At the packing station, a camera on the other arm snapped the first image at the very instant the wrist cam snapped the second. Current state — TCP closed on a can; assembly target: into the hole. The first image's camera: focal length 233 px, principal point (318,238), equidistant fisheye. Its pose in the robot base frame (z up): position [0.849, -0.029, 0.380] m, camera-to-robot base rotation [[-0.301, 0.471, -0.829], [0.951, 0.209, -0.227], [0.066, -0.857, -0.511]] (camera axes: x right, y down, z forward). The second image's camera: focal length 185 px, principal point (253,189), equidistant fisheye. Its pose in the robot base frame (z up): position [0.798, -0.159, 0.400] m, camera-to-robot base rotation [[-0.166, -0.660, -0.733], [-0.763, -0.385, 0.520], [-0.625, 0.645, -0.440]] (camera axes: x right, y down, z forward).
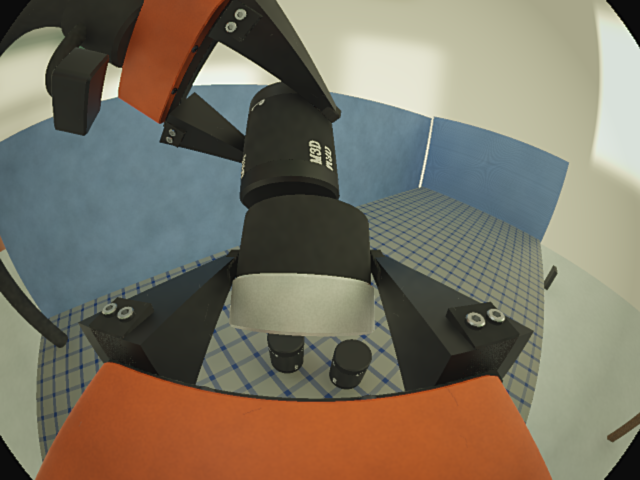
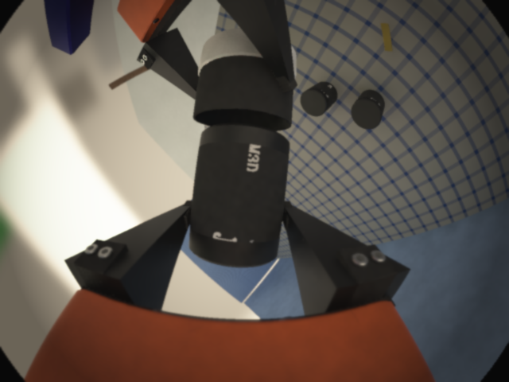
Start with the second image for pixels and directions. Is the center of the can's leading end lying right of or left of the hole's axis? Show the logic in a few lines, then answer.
Leading end at (245,138), hole at (242,122)
Gap along the axis ≈ 12.9 mm
Pushed straight in, it lands at (247,119)
Its miss has a component of 5.0 px right
Scale that way ≈ 1.44 px/mm
Offset = 5.0 / 1.44 = 3.5 mm
So: Right
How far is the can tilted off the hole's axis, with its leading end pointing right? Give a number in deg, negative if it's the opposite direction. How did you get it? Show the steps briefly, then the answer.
Leading end at (245,138)
50 mm back along its center line: (236,214)
If it were straight, that would be at (239,212)
The difference has a component of 2.9 px left
At about 1.5 px/mm, that's 2.9 / 1.5 = 1.9 mm
Its tail end leans asin(1.9 / 50) = 2° that way, so its leading end points right
So: 2
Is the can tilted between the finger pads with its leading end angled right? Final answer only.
Yes
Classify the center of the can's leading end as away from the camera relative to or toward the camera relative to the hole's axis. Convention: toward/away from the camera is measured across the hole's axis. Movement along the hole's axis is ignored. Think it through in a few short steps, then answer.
The second image: leading end at (245,138), hole at (242,122)
The first image: leading end at (289,202), hole at (306,226)
Let g be the gap along the axis, d the offset away from the second image's camera, and s the offset to the right in the second image
s ≈ 3.5 mm
In the second image it looks 10.3 mm out along the axis: 0.98 g + 0.22 d = 10.3
In the first image it looks -10.5 mm across the axis (right is positive): 0.79 d - 0.62 s = -10.5
Solving: g = 12.9 mm, d = -10.5 mm
So: Toward
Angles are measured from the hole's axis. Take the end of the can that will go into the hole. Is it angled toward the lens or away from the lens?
Away from the lens
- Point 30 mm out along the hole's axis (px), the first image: (308,183)
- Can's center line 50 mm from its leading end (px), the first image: (289,135)
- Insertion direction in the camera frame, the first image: [-0.03, 0.94, -0.35]
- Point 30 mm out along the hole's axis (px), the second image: (238,163)
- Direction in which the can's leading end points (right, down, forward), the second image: [0.11, -0.99, 0.02]
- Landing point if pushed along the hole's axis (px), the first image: (287,222)
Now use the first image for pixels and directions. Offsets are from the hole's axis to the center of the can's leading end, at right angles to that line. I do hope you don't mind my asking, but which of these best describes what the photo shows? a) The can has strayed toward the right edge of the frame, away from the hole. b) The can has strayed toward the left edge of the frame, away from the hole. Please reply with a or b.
b
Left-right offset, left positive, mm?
10.6 mm
